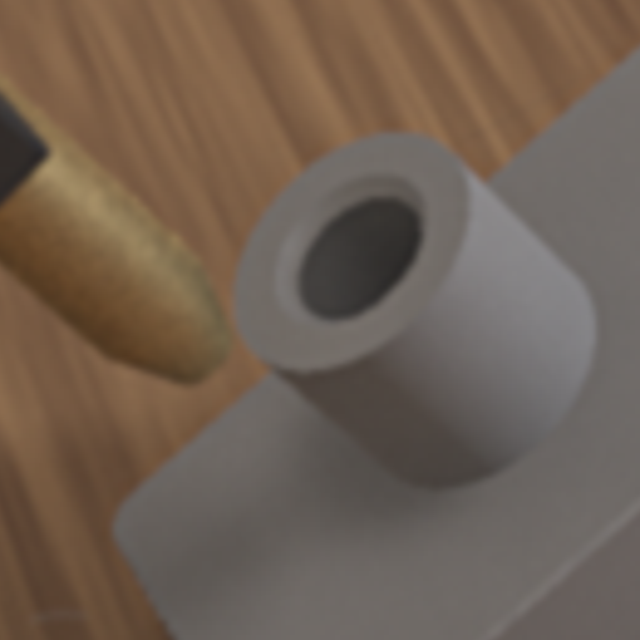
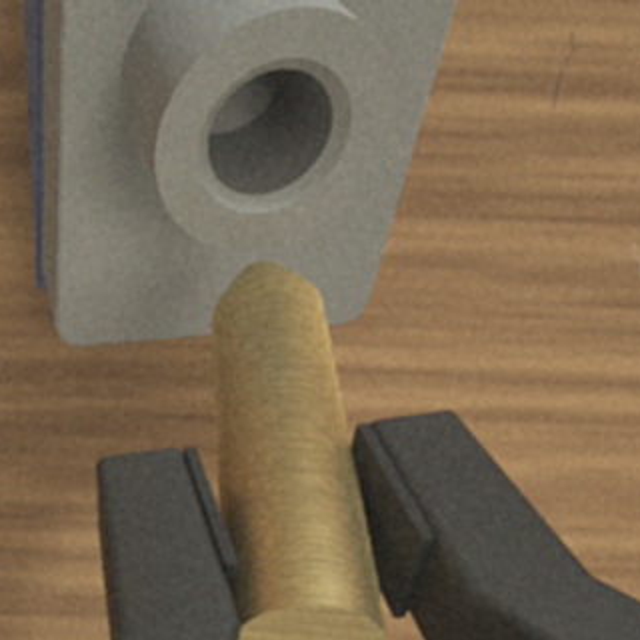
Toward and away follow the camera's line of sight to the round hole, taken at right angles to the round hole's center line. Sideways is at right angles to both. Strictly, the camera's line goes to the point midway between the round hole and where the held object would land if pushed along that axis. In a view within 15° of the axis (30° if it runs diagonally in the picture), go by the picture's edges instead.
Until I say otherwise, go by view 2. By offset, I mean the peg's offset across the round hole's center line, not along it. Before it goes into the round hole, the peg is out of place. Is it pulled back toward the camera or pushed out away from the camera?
Pushed out
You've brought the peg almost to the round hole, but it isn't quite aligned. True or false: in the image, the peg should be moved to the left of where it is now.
False
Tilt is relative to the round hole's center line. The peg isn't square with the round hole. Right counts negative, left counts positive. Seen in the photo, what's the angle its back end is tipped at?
10°
